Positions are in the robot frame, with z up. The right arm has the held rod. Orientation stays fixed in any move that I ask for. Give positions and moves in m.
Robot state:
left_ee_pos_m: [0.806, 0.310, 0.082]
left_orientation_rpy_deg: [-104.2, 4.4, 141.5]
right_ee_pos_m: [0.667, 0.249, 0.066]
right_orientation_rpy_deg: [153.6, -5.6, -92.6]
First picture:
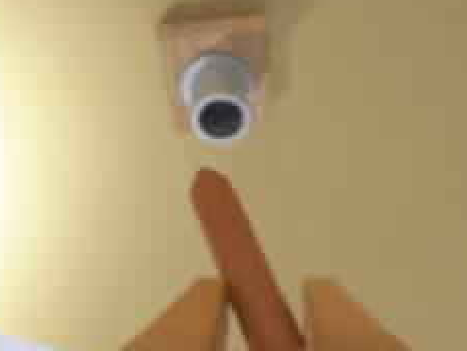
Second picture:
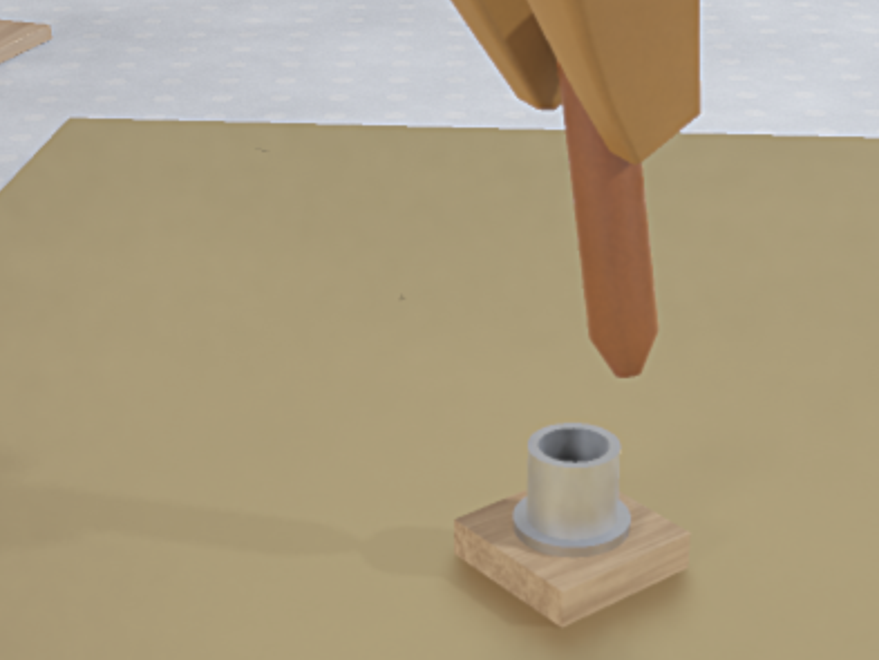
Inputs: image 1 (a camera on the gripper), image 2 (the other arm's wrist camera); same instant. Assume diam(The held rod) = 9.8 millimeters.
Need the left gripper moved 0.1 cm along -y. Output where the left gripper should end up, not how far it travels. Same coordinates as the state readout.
[0.806, 0.309, 0.082]
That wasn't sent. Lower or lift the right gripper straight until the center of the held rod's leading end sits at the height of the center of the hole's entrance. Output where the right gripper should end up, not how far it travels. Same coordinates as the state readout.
[0.667, 0.249, 0.054]
